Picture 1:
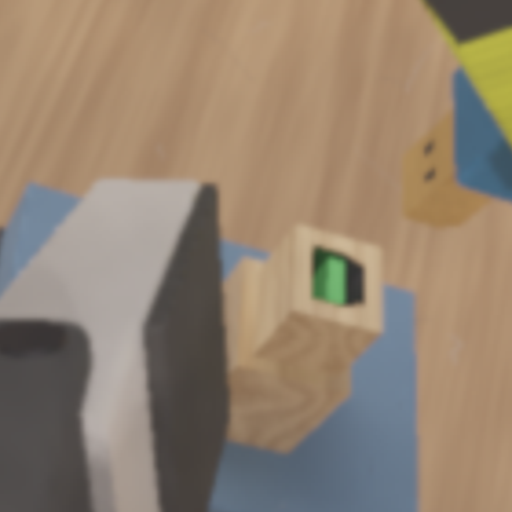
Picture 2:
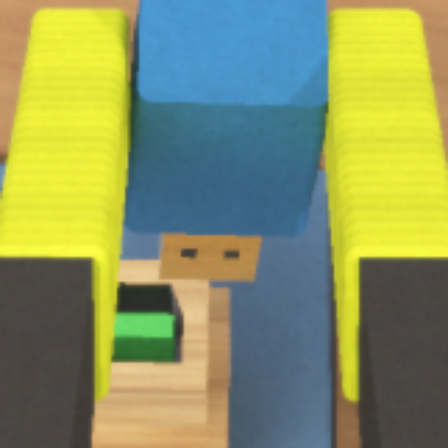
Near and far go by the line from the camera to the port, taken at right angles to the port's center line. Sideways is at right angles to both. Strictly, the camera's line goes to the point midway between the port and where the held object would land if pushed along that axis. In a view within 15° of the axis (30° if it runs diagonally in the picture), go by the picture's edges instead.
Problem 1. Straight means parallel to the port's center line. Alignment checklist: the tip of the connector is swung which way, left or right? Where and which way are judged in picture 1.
left

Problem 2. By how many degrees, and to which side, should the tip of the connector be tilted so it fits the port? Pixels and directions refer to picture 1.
4.6° to the right

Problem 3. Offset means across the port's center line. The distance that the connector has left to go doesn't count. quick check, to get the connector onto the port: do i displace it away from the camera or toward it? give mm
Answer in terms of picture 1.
away from the camera, 7 mm
